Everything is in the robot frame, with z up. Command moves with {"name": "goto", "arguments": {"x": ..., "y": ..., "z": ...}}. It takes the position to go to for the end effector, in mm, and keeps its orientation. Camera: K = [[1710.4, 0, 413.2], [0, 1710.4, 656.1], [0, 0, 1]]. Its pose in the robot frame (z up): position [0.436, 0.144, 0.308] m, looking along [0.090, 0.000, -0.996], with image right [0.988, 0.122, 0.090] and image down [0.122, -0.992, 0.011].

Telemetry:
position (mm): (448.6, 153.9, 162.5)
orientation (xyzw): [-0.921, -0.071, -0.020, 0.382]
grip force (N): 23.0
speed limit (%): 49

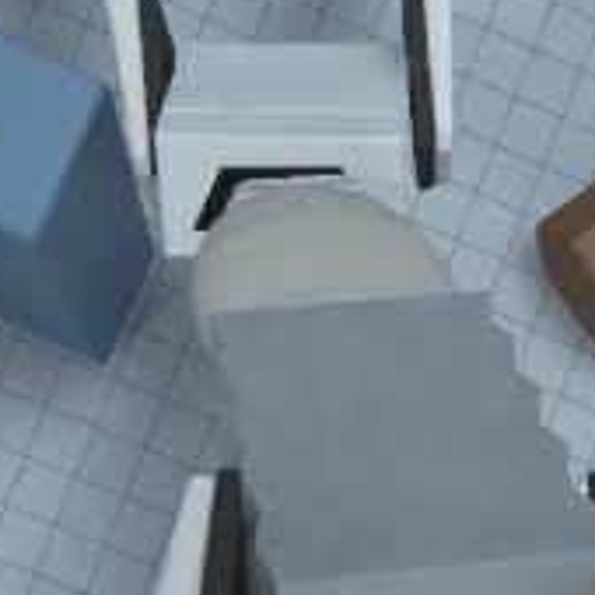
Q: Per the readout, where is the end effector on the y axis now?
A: 153.9 mm

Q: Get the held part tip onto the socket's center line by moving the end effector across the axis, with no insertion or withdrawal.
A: {"name": "goto", "arguments": {"x": 447.4, "y": 152.9, "z": 161.7}}
